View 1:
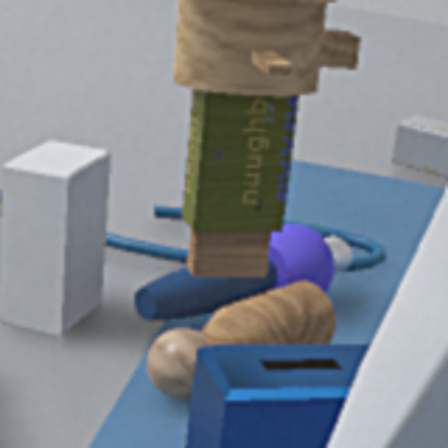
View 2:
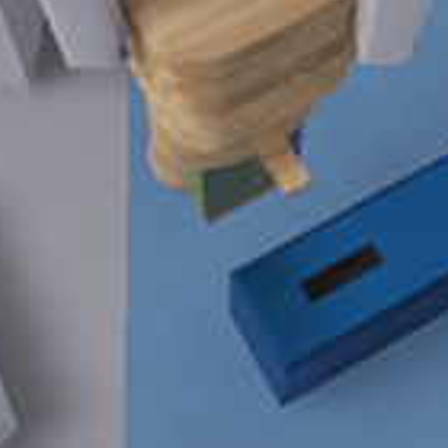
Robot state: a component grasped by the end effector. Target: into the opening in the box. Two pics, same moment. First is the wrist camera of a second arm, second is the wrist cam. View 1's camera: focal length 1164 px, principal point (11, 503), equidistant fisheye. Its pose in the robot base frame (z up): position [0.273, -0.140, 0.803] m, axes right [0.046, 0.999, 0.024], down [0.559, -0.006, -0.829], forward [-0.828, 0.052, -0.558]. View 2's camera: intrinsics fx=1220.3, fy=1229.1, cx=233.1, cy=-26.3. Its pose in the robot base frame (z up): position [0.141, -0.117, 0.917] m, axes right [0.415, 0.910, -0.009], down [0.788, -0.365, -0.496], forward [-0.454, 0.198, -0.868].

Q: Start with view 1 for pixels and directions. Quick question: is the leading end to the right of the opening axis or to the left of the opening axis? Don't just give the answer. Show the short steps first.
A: Leading end at (226, 273), opening at (301, 364)
Gap along the axis ≈ 10.6 mm
Pushed straight in, it lands at (220, 324)
Its miss has a component of 85.2 px left
Scale that way ≈ 5.45 px/mm
Offset = 85.2 / 5.45 = 15.6 mm
So: Left
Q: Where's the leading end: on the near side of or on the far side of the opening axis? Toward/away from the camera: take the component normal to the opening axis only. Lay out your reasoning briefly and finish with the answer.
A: View 1: leading end at (226, 273), opening at (301, 364)
View 2: leading end at (240, 196), opening at (341, 272)
Let g be the gap along the axis, d the offset away from view 1's camera, and s the offset to the right in view 1
s ≈ -15.6 mm
In view 1 it looks 14.4 mm out along the axis: 0.9 g + 0.43 d + 0.02 s = 14.4
In view 2 it looks 7.6 mm out along the axis: 0.29 g + 0.88 d + 0.38 s = 7.6
Solving: g = 10.7 mm, d = 11.9 mm
So: Far side
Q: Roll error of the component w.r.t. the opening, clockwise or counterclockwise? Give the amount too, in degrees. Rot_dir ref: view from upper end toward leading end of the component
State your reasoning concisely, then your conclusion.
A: Across its leading end, its midline runs from (191, 273) to (261, 273)
Matched to the opening, that would run from (191, 273) to (261, 273)
So it's rolled about 0°
So: 0°
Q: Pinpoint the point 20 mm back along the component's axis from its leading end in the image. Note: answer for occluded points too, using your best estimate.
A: (237, 169)
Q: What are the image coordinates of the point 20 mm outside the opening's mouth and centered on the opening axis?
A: (317, 260)
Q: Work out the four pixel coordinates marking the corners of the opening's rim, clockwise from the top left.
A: (258, 359), (334, 358), (342, 369), (266, 370)
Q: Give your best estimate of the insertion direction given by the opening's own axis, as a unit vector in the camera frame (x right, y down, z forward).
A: [-0.02, 0.83, 0.56]
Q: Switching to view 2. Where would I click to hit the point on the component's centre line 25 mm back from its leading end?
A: (239, 138)
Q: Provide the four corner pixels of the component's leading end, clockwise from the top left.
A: (199, 206), (270, 168), (281, 186), (209, 224)
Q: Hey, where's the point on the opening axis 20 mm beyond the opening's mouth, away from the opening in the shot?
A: (350, 235)
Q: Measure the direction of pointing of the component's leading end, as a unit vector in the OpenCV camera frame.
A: [0.01, 0.50, 0.87]
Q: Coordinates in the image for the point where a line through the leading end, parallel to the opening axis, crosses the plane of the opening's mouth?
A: (240, 217)
